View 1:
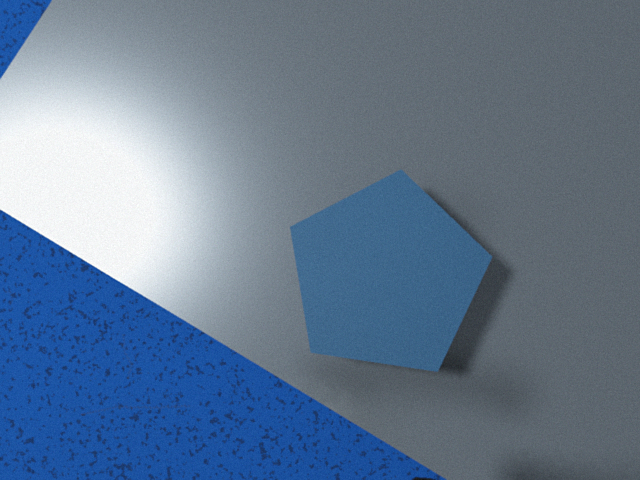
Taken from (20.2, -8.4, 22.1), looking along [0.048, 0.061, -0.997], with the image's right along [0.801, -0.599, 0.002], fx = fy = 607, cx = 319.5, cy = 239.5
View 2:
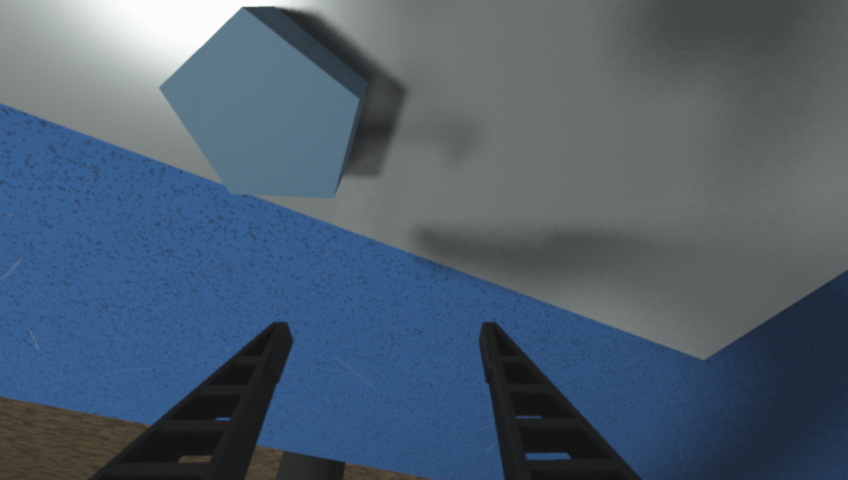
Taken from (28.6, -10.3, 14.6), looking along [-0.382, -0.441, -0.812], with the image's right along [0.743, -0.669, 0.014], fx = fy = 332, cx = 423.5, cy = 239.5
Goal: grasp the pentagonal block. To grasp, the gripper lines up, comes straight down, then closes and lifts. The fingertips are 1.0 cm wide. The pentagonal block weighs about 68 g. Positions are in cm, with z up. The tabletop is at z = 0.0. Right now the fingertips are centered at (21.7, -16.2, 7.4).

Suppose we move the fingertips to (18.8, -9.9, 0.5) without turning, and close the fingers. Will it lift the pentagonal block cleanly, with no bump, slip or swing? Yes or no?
No

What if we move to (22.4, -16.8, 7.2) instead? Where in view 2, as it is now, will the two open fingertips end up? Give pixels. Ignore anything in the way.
(320, 328) and (506, 328)

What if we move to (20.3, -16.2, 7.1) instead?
(271, 343) and (447, 343)
